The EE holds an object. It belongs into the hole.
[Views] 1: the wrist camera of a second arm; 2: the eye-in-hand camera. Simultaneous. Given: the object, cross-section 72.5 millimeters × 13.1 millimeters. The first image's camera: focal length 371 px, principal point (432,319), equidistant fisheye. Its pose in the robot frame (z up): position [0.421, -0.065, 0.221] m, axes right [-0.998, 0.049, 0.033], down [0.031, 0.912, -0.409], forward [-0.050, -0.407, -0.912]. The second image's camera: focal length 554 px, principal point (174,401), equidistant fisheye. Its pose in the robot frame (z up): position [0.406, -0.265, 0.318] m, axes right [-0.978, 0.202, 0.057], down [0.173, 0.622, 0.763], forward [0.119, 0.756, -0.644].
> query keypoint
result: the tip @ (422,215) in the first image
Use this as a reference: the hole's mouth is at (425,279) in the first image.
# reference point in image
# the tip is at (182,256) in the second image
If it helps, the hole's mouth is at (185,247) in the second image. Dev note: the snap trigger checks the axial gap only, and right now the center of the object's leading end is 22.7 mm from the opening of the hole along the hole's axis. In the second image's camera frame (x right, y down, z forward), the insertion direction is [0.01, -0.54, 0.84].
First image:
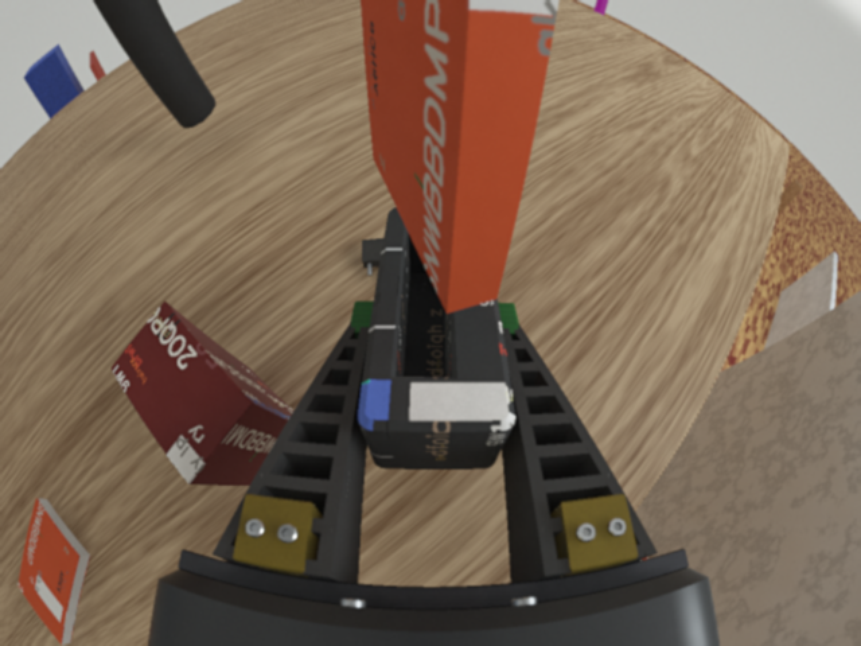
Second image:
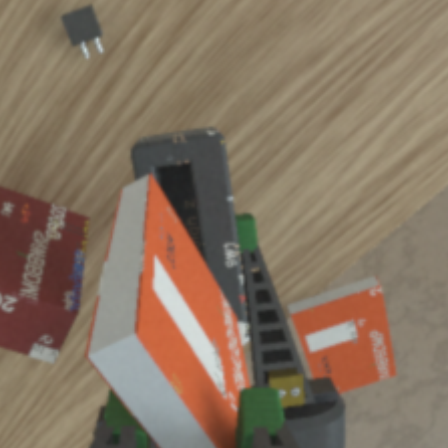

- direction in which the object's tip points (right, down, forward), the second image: [-0.01, -0.64, 0.77]
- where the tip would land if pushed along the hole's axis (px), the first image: (422,272)
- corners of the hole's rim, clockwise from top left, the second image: (154,167), (190,162), (213,321), (180,325)
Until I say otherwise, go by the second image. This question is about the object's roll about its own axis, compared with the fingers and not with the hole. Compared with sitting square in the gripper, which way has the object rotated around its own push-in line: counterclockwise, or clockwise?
It has rotated counterclockwise, by 29 degrees.
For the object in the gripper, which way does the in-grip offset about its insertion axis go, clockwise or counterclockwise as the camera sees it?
counterclockwise
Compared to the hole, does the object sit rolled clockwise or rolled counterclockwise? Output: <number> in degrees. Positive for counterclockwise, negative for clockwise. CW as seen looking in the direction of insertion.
20
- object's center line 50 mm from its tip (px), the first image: (423,49)
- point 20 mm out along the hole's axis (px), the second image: (185,261)
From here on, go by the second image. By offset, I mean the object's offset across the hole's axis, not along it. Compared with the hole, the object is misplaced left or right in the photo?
Left
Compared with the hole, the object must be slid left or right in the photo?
Right
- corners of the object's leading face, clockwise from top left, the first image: (376,161), (405,155), (492,300), (449,313)
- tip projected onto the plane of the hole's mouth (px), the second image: (182,240)
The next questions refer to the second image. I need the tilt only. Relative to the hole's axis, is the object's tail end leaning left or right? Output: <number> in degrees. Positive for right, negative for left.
1
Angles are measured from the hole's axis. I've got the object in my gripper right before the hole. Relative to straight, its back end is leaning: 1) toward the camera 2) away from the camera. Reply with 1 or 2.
2
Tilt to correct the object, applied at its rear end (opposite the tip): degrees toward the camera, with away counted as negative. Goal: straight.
7°
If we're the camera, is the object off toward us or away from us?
toward us
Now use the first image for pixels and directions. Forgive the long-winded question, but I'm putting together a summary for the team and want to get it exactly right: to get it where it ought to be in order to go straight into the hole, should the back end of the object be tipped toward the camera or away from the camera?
Away
